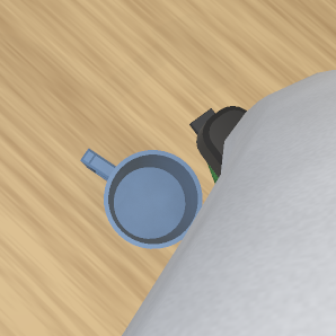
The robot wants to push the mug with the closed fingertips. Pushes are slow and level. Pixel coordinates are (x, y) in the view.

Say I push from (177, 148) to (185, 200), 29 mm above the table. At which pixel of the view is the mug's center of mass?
(144, 197)

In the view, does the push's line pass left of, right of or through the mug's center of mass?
Right of it

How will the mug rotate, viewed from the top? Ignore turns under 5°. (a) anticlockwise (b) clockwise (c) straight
b
